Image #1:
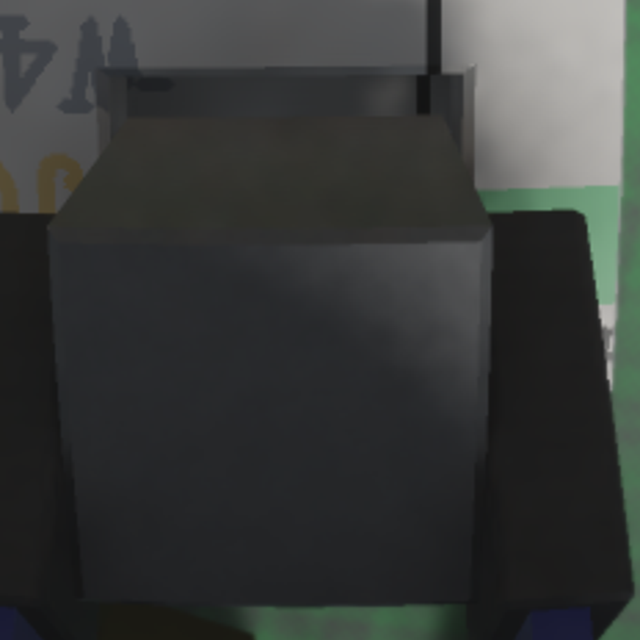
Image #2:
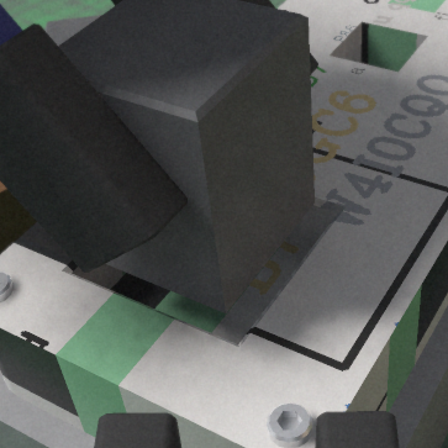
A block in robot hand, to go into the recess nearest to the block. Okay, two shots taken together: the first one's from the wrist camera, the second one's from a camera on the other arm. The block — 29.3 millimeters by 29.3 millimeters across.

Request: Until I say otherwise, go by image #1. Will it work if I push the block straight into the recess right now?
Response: Yes. It's lined up and straight, so guide it straight in.
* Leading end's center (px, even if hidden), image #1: (287, 264)
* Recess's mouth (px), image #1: (287, 250)
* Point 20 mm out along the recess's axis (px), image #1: (280, 324)
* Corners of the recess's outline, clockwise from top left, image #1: (106, 78), (464, 75), (459, 406), (121, 406)
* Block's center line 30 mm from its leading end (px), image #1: (276, 390)
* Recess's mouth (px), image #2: (206, 238)
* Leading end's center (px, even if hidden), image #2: (201, 231)
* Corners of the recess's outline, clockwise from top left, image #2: (69, 268), (183, 158), (337, 208), (237, 340)
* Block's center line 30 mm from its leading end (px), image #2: (177, 84)
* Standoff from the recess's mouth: 1 mm
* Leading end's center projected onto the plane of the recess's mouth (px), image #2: (202, 236)
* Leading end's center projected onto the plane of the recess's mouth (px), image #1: (287, 260)
